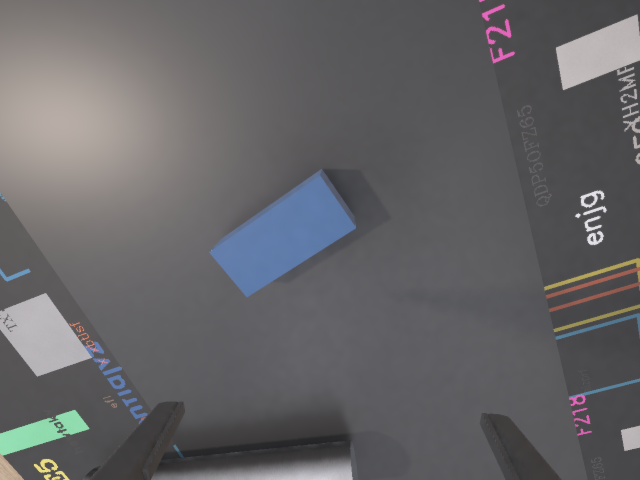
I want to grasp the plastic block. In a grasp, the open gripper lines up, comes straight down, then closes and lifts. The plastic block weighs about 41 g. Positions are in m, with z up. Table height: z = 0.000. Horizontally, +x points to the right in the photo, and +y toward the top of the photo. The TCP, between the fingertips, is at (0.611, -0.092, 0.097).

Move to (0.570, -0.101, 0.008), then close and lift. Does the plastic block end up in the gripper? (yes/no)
no

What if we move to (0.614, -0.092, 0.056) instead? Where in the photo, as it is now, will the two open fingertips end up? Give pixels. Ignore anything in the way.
(228, 333) and (449, 340)

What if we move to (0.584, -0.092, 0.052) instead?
(165, 327) and (378, 334)
